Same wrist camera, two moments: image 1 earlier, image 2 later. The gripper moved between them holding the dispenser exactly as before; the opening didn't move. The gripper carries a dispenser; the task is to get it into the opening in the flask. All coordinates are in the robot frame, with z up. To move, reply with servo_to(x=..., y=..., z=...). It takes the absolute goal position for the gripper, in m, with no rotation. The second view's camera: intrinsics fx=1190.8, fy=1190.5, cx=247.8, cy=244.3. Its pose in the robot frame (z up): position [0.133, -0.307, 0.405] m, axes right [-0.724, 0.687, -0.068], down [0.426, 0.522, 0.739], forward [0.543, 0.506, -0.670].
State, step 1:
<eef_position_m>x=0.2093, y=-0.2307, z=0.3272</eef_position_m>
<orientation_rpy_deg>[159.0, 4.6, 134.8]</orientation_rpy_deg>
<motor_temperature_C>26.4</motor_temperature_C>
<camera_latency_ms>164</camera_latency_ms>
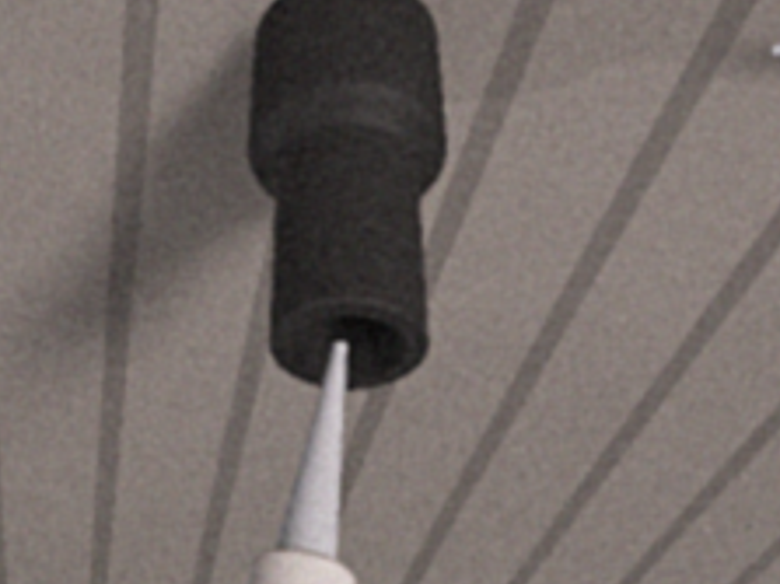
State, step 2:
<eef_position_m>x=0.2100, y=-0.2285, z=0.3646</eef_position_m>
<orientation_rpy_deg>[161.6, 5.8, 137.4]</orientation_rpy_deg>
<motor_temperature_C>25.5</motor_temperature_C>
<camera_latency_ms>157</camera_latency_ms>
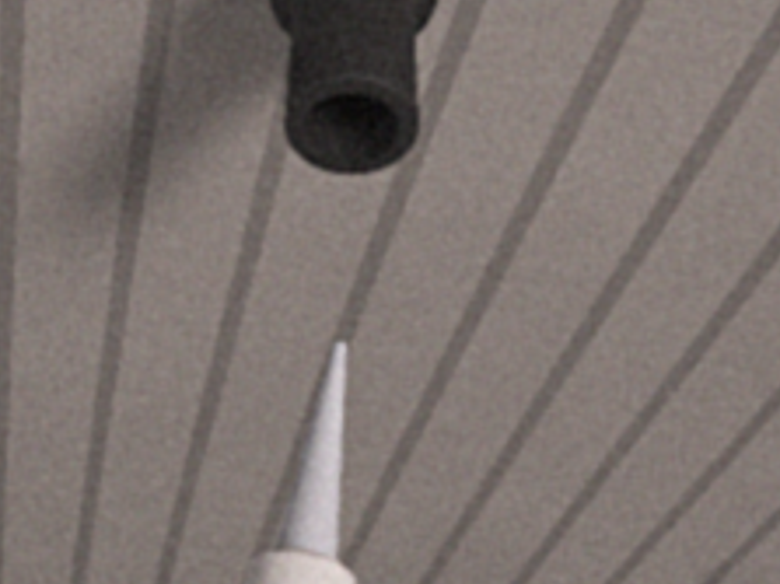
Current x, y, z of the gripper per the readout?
x=0.2100, y=-0.2285, z=0.3646
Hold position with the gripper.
servo_to(x=0.2100, y=-0.2285, z=0.3646)
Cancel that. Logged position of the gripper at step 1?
x=0.2093, y=-0.2307, z=0.3272
